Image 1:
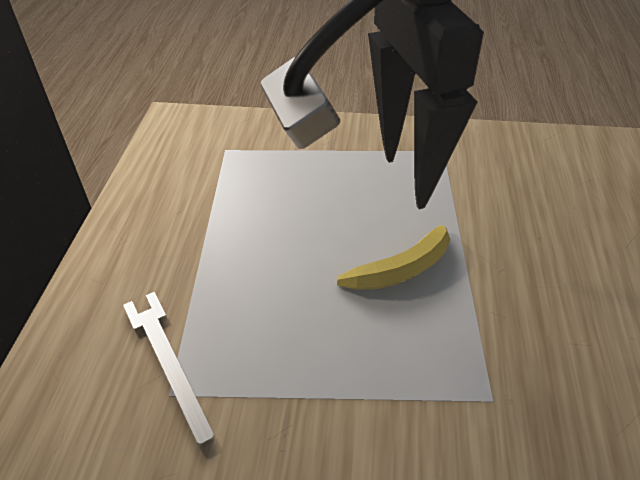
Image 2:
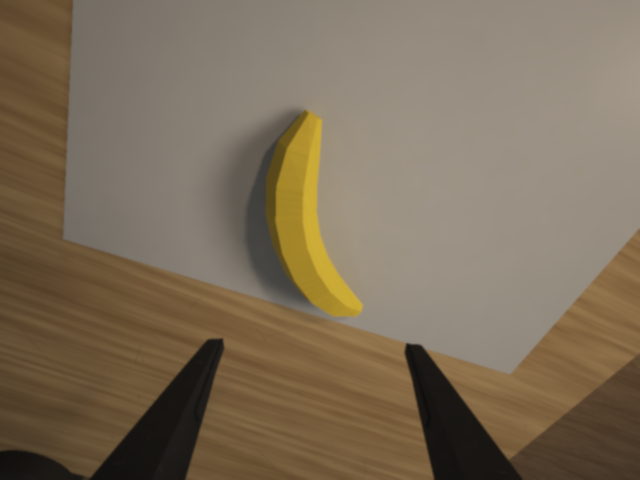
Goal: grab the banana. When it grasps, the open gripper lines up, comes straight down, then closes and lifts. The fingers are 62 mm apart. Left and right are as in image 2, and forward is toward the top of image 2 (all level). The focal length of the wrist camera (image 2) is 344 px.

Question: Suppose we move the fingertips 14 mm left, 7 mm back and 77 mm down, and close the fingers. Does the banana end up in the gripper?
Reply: No.
